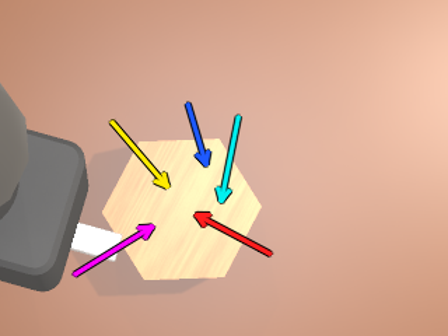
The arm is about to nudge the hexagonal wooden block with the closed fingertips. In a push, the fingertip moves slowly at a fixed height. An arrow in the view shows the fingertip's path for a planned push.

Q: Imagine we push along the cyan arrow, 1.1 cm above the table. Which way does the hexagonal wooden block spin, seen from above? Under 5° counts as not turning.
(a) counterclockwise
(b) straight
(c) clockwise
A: c
